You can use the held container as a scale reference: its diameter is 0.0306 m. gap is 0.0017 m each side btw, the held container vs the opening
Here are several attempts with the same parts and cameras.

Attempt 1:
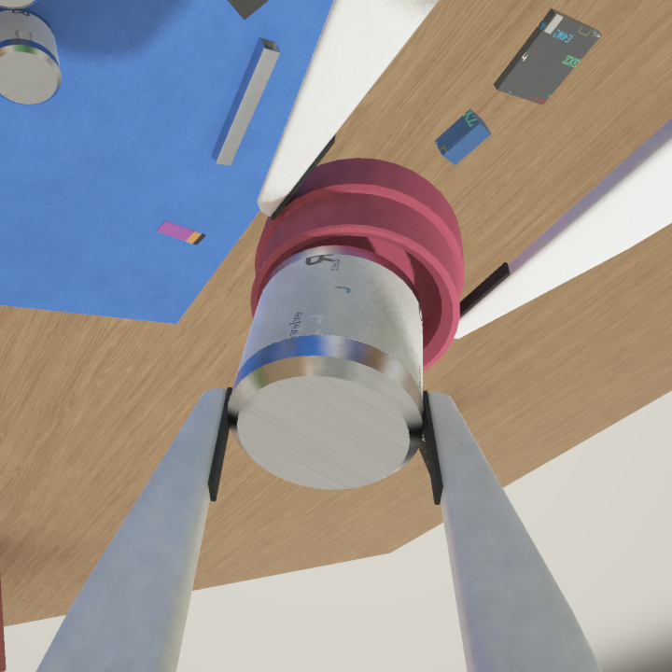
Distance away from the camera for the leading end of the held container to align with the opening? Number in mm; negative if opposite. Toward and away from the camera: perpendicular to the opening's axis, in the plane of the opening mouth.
2
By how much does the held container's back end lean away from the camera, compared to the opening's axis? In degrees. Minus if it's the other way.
0
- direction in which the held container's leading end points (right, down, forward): [0.10, -0.65, 0.75]
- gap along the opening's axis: 0 mm

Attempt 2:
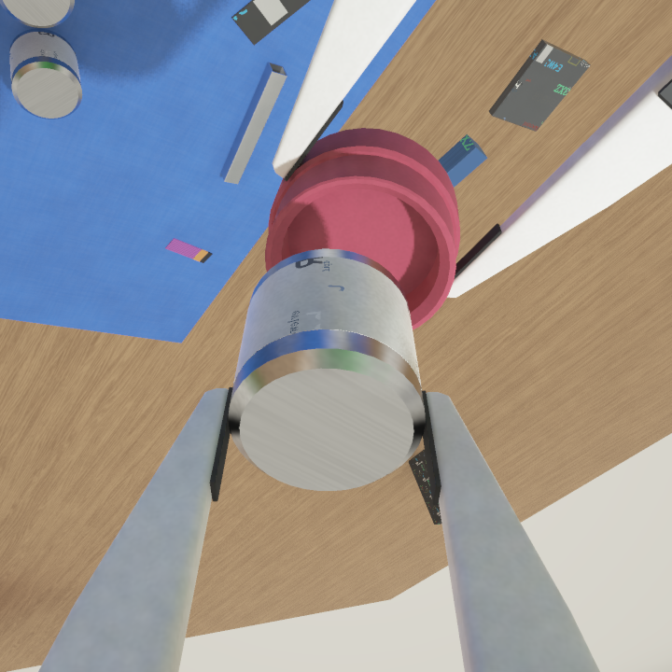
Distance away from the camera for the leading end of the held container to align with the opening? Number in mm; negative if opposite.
-1
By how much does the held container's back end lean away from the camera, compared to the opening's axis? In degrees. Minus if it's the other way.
-1
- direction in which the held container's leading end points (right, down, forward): [0.00, -0.60, 0.80]
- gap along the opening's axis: 16 mm

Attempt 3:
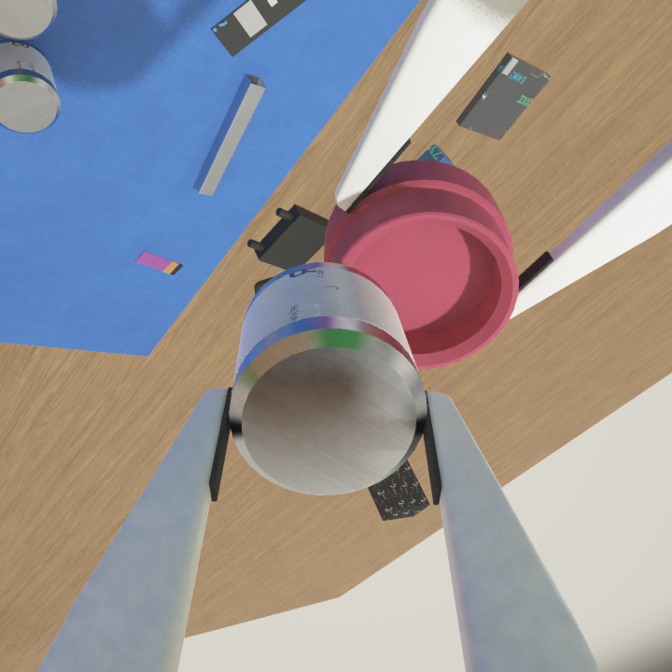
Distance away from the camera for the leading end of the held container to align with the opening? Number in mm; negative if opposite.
3
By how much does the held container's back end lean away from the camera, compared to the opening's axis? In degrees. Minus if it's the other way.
-11
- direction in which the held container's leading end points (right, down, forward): [-0.06, -0.44, 0.90]
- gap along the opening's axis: 14 mm

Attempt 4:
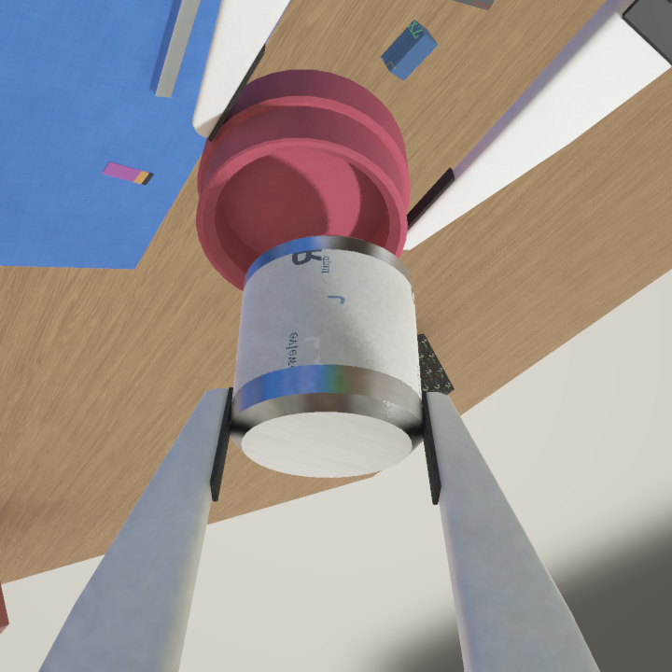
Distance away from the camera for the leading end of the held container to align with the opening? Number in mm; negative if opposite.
-2
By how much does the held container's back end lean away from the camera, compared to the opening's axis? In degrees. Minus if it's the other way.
11
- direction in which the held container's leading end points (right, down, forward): [0.00, -0.85, 0.53]
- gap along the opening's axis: 11 mm

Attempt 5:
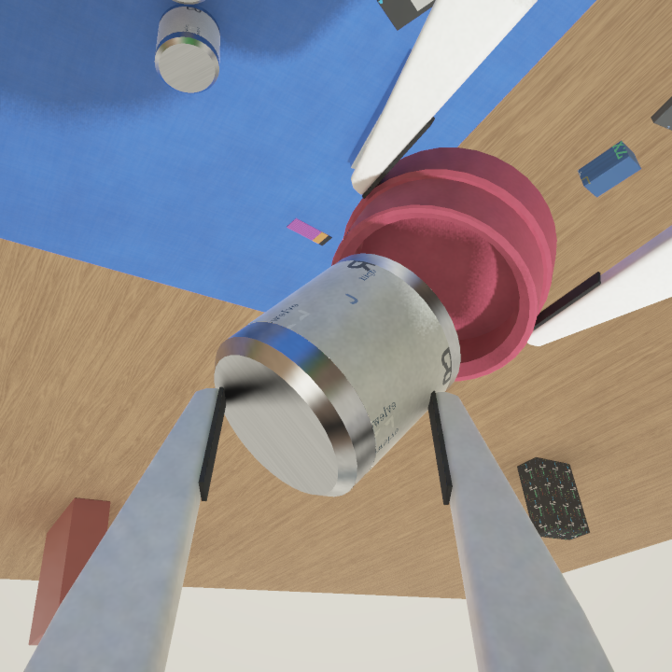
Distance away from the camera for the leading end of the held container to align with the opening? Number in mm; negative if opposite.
-1
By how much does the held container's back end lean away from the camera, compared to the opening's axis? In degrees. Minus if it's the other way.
7
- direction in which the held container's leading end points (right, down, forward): [0.64, -0.51, 0.57]
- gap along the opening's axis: 8 mm

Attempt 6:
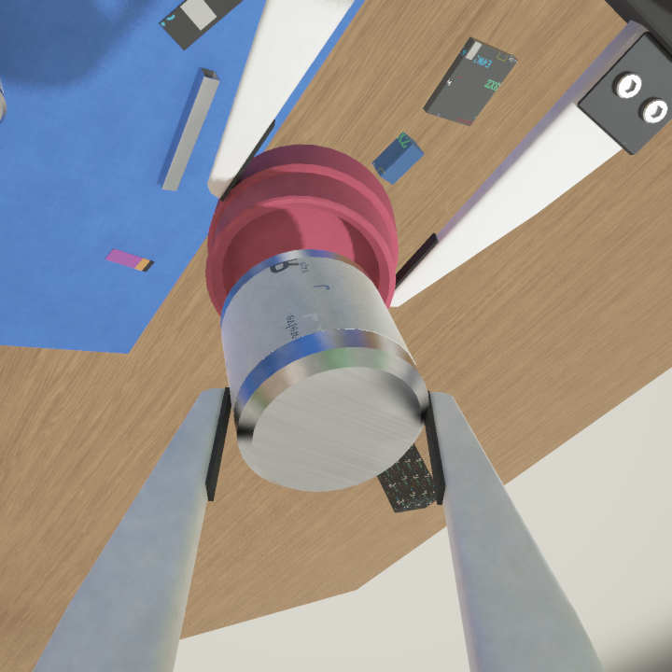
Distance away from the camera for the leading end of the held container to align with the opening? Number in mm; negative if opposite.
3
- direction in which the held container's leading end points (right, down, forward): [-0.23, -0.60, 0.77]
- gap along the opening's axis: 15 mm

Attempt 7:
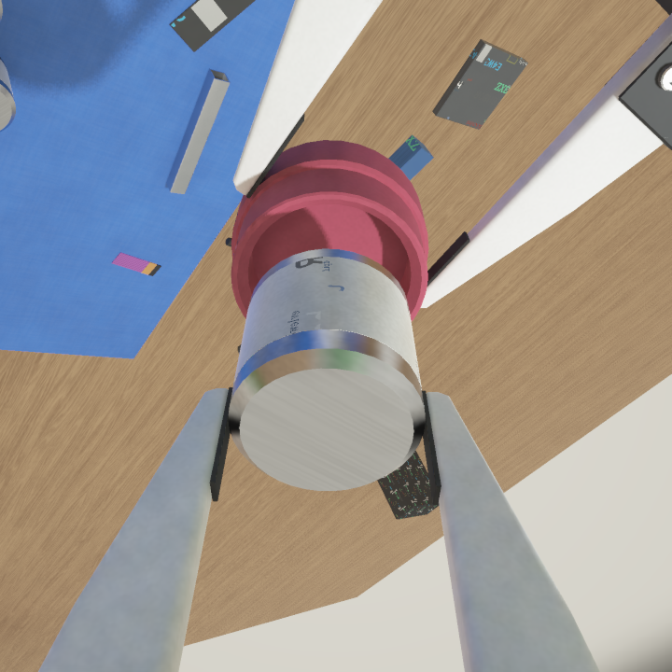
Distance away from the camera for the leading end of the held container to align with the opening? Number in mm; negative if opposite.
0
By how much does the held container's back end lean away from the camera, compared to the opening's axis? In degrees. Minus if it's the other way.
0
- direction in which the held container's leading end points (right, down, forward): [0.00, -0.60, 0.80]
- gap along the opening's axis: 10 mm
